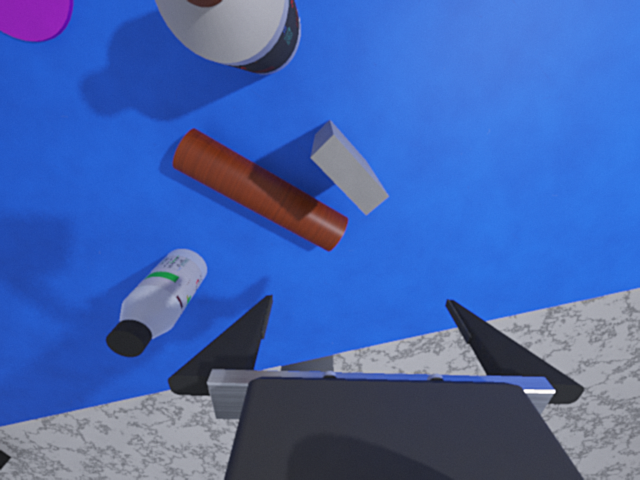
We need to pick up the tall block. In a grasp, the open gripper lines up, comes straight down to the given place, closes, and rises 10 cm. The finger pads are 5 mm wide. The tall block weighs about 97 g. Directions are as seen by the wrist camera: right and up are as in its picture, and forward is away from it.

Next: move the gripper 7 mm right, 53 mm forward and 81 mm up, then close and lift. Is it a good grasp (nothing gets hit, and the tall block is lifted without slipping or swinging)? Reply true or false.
true
